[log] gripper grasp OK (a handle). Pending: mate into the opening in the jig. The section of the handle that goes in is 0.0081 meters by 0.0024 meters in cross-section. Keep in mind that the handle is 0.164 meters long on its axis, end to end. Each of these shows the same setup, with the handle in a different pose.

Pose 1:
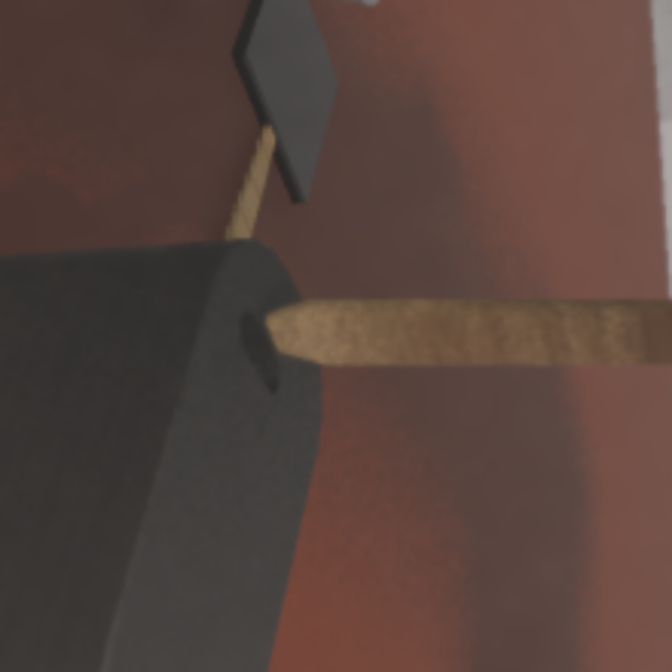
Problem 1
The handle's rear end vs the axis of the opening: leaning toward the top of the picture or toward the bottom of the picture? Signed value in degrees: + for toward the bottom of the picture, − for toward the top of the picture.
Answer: 4
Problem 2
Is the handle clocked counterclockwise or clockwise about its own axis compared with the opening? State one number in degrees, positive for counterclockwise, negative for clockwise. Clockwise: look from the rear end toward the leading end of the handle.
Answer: 1
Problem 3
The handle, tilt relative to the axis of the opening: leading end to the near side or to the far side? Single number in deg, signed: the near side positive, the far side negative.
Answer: 4
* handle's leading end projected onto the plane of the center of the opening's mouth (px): (259, 333)

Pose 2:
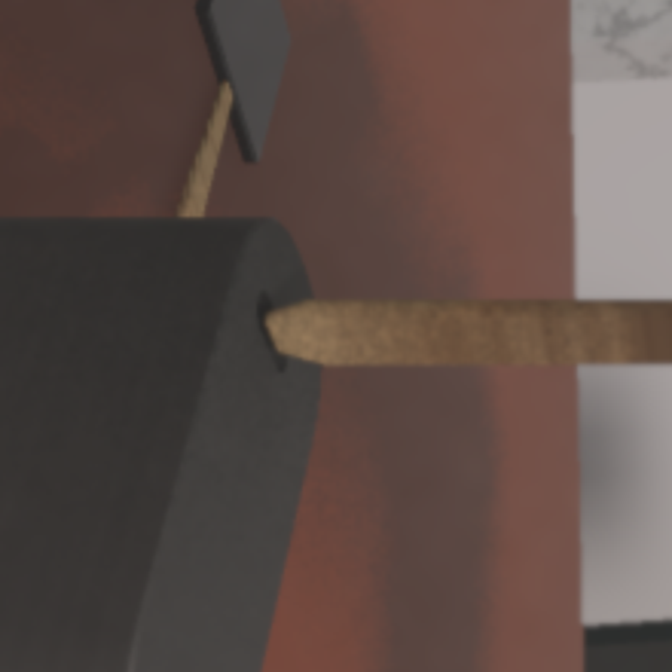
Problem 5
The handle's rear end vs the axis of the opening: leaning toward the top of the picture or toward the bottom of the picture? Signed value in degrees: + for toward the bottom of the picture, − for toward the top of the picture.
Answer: 0
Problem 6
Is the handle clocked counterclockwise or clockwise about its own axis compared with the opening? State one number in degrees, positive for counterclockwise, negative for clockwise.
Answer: 0
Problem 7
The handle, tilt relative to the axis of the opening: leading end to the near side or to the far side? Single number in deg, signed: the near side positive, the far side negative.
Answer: 0
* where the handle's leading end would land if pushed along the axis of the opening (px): (272, 332)

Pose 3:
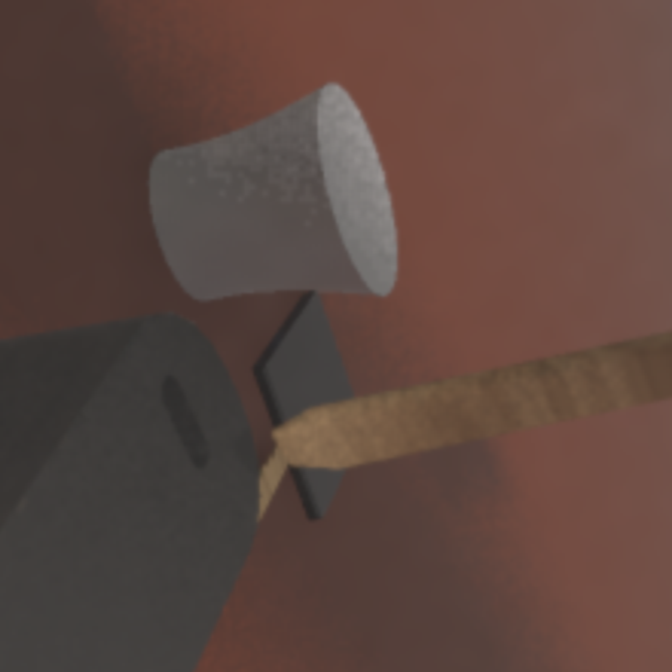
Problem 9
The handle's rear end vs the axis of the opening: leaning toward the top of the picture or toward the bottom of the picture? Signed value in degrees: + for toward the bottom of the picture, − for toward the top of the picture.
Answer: -3
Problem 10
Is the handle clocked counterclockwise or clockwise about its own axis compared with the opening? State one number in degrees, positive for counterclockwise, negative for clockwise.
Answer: 20
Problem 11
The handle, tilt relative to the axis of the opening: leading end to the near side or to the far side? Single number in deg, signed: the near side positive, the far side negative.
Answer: 5
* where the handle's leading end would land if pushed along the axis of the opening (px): (204, 460)
